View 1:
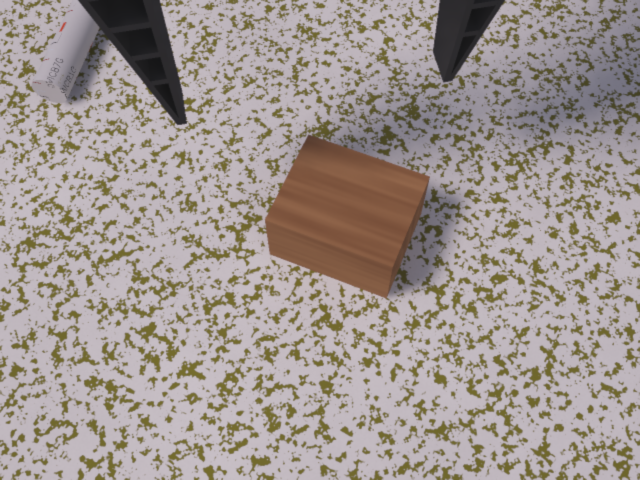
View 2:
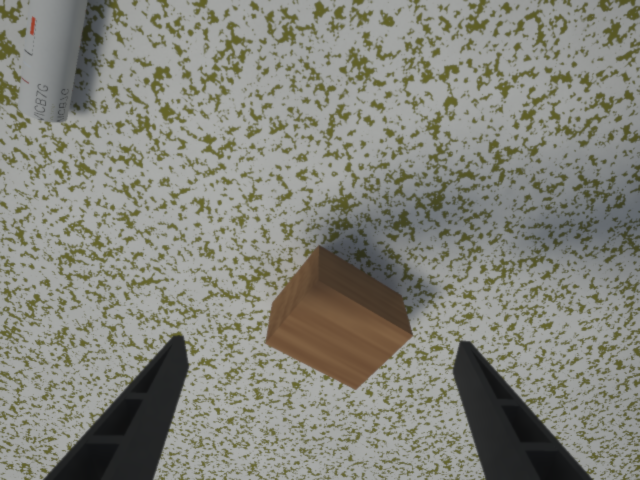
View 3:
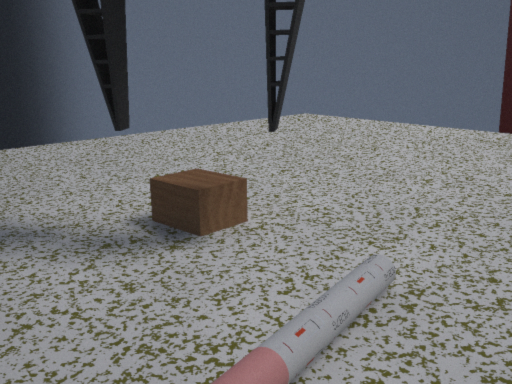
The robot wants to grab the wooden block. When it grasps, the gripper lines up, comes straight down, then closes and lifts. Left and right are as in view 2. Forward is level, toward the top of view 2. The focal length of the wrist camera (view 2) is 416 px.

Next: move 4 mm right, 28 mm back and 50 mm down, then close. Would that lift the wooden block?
Yes.

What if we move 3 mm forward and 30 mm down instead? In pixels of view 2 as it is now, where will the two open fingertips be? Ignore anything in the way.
(207, 292) and (435, 297)

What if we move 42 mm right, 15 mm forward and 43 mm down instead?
(312, 249) and (532, 253)

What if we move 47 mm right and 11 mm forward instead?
(326, 326) and (605, 332)

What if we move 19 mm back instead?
(194, 390) and (447, 394)

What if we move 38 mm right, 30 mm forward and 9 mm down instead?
(297, 261) and (579, 267)

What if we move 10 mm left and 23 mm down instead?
(176, 309) and (412, 313)

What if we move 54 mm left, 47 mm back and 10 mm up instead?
(53, 464) and (299, 468)
